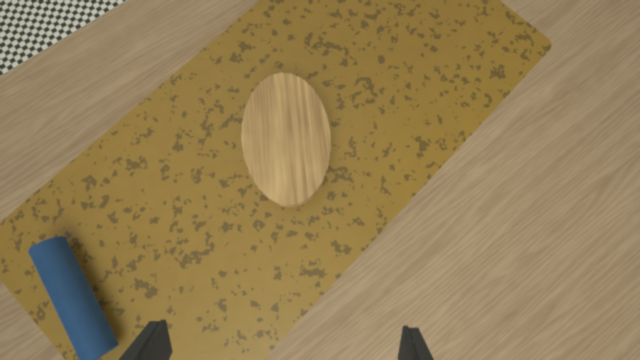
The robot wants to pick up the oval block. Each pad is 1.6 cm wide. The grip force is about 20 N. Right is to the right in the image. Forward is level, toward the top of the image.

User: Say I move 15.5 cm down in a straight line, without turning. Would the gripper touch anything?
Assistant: Yes
